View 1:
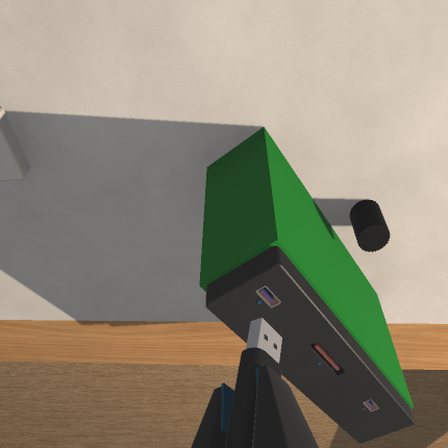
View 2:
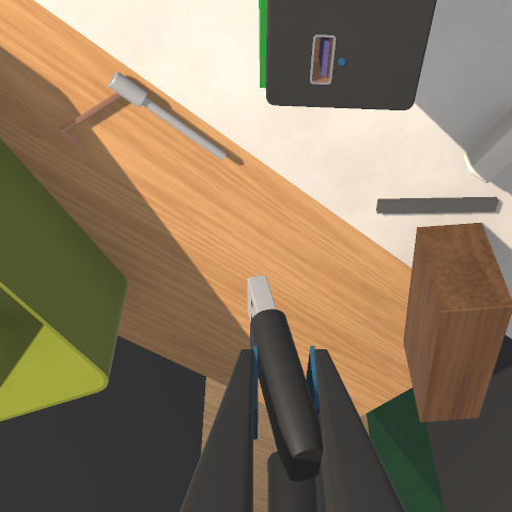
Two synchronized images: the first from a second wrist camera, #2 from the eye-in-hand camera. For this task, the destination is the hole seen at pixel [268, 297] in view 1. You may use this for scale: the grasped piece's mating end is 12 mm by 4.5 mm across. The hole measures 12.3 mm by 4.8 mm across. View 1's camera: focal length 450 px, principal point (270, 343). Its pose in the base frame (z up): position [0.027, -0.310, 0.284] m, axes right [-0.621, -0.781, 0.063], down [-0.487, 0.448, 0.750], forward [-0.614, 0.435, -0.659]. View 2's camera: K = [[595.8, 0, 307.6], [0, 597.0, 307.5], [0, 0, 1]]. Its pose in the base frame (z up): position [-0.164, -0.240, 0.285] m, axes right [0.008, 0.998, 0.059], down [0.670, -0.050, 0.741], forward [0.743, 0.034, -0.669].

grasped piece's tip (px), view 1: (266, 329)
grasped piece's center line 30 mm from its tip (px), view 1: (254, 413)
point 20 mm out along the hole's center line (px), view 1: (271, 328)
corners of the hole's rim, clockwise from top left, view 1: (256, 291), (265, 286), (280, 302), (271, 307)
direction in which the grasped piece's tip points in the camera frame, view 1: [0.11, -0.81, 0.57]
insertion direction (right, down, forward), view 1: [-0.06, -0.75, 0.66]
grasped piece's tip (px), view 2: (256, 293)
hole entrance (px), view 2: (322, 60)
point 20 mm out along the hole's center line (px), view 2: (328, 98)
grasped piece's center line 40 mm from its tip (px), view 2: (297, 435)
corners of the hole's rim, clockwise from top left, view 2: (315, 36), (333, 37), (329, 82), (311, 81)
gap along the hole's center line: 54.7 mm
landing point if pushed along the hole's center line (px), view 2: (256, 162)
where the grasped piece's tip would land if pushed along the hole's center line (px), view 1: (259, 229)
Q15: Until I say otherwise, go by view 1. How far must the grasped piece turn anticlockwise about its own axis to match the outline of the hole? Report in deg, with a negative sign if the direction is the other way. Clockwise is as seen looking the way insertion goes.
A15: 0
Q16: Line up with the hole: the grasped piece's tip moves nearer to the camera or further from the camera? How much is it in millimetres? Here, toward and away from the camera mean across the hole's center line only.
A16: further, 36.9 mm
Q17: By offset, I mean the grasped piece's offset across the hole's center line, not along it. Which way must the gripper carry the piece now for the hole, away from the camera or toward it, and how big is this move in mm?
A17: Away from the camera, 36.9 mm.
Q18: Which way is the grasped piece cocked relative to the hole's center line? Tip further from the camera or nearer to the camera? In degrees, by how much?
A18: nearer, 6°
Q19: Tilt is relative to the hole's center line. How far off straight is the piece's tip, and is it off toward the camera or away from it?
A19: 6°, toward the camera
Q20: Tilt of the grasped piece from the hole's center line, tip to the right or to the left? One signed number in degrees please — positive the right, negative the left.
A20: 10
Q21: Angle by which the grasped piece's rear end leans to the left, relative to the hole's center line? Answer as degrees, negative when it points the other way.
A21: 10
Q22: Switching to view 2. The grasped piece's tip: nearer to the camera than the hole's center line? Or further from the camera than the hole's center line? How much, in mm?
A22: further, 30.5 mm
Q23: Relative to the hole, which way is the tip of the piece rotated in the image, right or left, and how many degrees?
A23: Left, 12 degrees
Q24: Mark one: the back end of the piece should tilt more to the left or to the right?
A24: left
